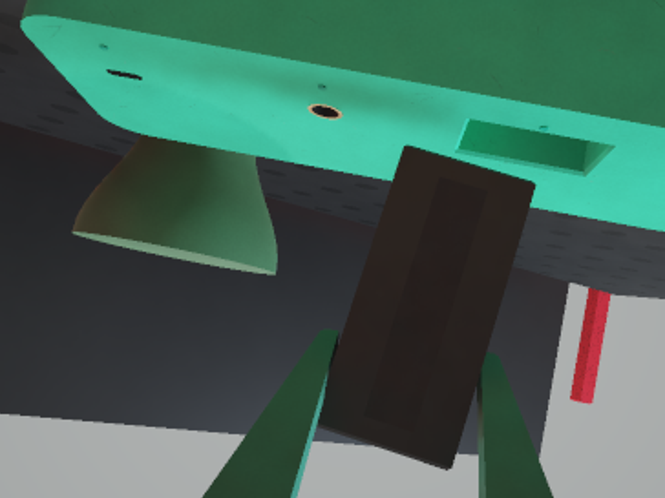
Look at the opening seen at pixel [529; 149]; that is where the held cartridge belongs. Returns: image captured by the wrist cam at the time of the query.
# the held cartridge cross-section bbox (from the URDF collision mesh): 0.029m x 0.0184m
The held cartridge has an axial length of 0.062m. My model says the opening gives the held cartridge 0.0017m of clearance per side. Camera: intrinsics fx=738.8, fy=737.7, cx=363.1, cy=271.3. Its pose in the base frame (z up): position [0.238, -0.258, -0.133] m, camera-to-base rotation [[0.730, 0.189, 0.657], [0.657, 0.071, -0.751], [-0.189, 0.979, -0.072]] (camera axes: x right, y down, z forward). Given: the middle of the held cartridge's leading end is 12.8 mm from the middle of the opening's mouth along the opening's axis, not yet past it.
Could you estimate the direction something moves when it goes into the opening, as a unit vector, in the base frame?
[0.06, -0.07, -1.00]

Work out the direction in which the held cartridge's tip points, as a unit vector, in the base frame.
[0.15, 0.02, -0.99]

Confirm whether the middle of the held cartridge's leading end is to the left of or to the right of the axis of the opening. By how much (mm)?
Left, 13 mm

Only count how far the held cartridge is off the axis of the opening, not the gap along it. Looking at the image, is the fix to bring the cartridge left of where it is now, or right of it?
The fix is to bring it right.

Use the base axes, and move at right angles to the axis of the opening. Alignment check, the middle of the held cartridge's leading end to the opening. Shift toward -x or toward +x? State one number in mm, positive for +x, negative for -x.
18

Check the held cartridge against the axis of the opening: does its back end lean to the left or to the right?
Left

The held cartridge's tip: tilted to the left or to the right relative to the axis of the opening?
Right

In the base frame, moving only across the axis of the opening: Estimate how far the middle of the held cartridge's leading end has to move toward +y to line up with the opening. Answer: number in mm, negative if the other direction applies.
2

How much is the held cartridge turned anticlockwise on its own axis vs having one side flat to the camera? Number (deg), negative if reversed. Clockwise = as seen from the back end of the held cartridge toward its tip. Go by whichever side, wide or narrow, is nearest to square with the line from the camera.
0

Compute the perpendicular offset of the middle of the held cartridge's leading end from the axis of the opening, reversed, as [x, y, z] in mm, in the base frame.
[18.2, 2.0, 1.0]

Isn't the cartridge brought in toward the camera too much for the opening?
Yes

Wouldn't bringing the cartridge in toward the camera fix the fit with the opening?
No
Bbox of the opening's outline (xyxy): [457, 120, 611, 175]
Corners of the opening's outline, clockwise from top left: (469, 120), (611, 146), (582, 175), (457, 152)
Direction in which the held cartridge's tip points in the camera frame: [0.31, -0.94, 0.15]
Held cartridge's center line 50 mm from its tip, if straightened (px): (427, 397)
